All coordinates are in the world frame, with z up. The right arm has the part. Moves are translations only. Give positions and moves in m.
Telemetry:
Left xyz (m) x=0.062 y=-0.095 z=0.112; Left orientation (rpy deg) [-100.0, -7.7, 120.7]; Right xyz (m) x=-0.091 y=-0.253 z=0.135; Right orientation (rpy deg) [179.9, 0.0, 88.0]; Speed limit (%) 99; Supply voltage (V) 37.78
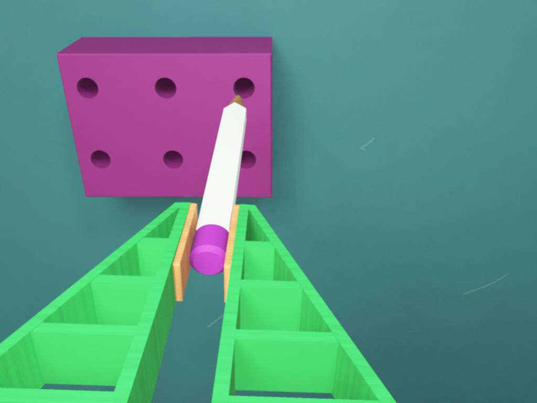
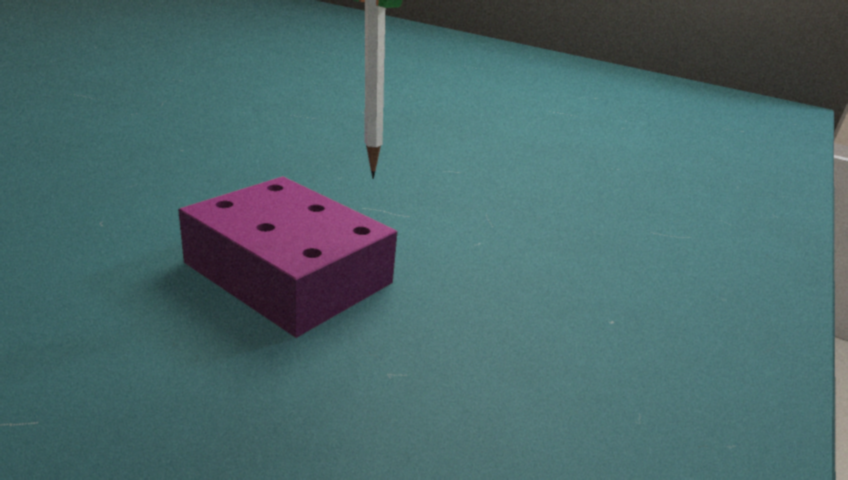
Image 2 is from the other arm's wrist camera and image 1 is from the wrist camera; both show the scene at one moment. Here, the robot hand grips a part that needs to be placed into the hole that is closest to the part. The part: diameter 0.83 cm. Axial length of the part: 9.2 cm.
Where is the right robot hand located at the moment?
x=-0.091 y=-0.253 z=0.135
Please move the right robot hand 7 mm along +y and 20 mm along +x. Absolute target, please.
x=-0.071 y=-0.246 z=0.135
